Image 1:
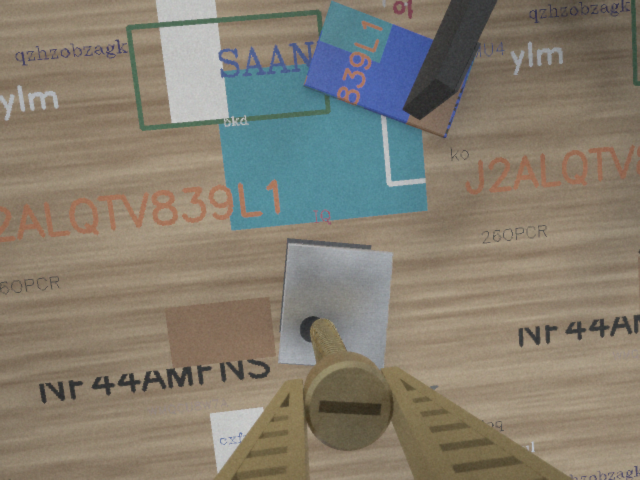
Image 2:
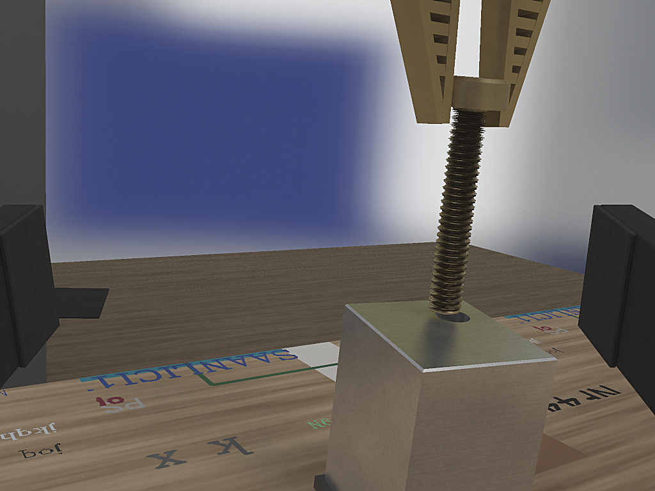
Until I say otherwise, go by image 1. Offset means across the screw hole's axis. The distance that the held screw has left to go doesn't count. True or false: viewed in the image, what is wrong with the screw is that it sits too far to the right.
True

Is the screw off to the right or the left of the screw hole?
It's off to the right.
